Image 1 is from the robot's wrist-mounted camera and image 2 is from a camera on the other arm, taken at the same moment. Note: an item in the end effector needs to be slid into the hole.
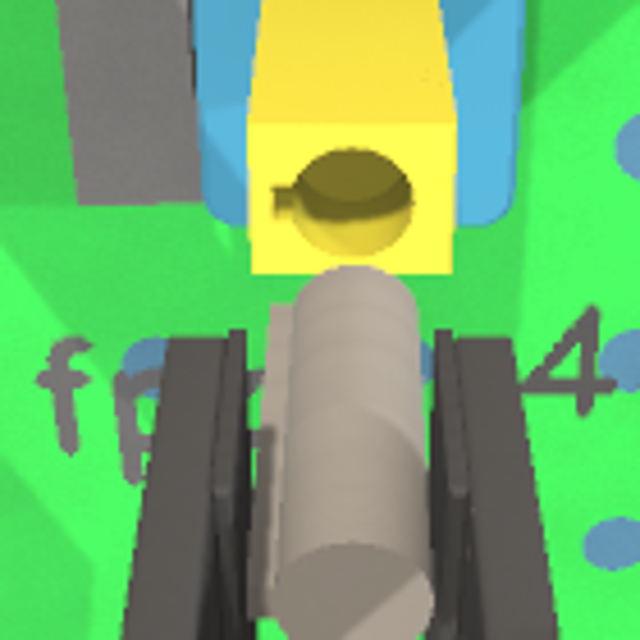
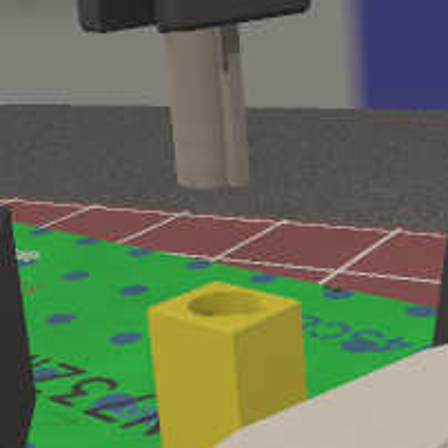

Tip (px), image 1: (354, 319)
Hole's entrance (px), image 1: (352, 203)
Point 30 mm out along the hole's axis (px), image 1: (354, 419)
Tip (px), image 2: (211, 179)
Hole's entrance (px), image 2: (223, 303)
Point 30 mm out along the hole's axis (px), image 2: (204, 89)
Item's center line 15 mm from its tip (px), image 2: (202, 68)
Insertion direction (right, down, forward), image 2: [0.08, 0.96, 0.27]
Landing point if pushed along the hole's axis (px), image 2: (222, 303)
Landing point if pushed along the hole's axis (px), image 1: (353, 203)
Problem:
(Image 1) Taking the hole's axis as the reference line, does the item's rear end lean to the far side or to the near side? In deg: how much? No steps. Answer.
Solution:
0°
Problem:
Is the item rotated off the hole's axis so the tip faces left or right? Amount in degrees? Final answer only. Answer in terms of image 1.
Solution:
Right, 1°
